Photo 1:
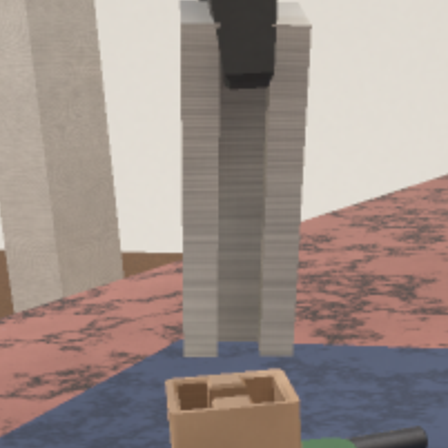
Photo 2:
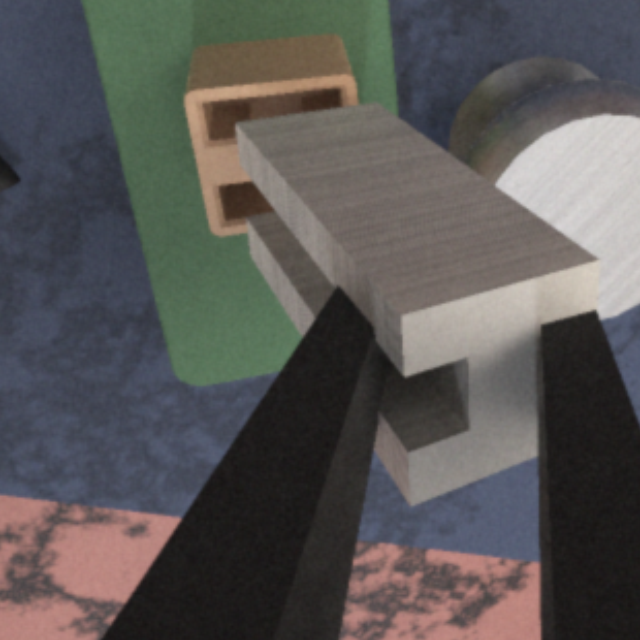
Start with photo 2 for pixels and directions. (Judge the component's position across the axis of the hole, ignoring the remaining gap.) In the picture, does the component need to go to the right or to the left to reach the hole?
It needs to go to the left.
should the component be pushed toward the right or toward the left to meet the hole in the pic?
toward the left
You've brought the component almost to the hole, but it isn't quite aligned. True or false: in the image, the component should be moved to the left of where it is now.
True
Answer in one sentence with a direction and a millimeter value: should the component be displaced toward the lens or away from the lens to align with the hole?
It should be displaced 2 mm away from the lens.
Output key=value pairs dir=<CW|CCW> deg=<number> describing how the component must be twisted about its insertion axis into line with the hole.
dir=CCW deg=3
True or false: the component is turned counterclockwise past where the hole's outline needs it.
False
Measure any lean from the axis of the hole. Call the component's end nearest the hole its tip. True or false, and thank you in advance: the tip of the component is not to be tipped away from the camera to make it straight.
True
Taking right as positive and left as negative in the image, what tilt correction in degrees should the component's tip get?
14°
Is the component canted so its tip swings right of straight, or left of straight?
Left
